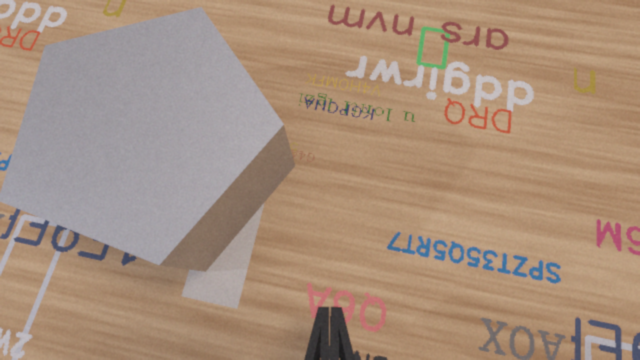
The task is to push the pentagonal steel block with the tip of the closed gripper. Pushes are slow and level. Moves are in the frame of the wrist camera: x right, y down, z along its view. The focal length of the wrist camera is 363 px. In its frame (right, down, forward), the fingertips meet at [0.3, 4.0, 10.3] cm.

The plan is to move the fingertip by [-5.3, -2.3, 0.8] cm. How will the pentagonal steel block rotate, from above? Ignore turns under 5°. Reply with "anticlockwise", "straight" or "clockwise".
clockwise

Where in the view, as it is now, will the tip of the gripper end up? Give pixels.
[157, 233]

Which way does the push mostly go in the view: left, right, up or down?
left

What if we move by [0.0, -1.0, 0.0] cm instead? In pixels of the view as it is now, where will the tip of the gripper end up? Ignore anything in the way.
[329, 283]

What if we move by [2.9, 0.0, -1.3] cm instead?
[449, 339]
